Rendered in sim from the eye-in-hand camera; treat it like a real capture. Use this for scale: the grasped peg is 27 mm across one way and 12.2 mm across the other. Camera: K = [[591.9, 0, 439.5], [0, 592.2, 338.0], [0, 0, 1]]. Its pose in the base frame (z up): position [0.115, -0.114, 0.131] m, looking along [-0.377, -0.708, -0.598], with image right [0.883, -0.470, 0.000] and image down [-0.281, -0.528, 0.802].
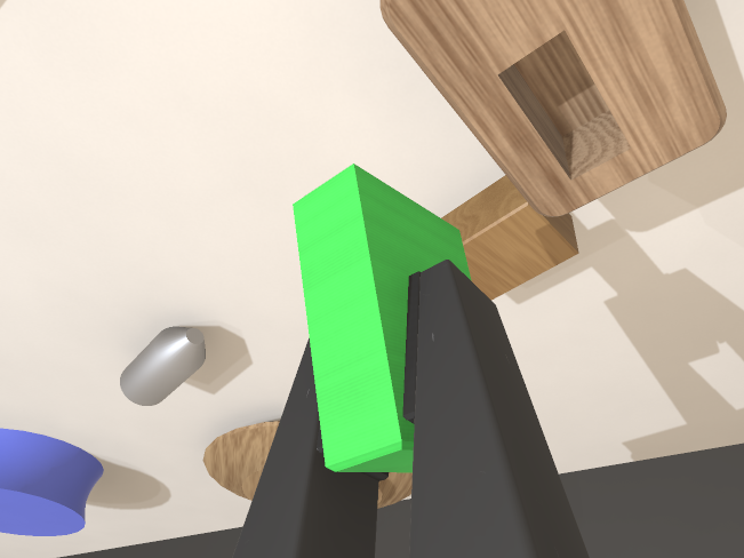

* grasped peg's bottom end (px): [382, 214]
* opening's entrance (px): [568, 113]
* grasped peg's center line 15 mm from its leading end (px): [397, 297]
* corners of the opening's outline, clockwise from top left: [497, 74], [564, 30], [631, 148], [571, 180]
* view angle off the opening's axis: 34 degrees
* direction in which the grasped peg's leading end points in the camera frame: [-0.19, -0.92, 0.35]
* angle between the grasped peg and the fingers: 19 degrees
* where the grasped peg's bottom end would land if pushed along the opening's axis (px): [389, 130]
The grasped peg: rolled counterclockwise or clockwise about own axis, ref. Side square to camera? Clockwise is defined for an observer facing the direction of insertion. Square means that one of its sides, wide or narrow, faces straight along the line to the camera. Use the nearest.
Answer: counterclockwise
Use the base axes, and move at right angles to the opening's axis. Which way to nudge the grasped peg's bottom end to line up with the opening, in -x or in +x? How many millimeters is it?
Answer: 30.0 mm +x
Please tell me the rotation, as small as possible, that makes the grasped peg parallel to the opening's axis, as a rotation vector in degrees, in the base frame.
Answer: [-19, -2, 0]
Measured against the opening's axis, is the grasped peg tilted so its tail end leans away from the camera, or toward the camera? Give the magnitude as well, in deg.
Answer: 17 degrees away
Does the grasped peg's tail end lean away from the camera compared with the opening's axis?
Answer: yes
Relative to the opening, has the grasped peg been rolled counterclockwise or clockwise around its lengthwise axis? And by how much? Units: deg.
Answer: 0 degrees
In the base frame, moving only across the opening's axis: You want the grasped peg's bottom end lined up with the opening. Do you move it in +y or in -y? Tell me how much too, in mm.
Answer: 12.1 mm -y
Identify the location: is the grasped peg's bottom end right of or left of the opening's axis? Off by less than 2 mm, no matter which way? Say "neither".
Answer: left
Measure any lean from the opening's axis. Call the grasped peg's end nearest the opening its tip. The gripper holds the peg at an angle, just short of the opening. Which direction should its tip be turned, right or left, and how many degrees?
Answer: Right, 9 degrees
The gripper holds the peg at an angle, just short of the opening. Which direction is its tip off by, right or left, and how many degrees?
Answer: Left, 9 degrees
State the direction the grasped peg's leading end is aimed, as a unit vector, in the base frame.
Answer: [-0.04, 0.33, -0.94]
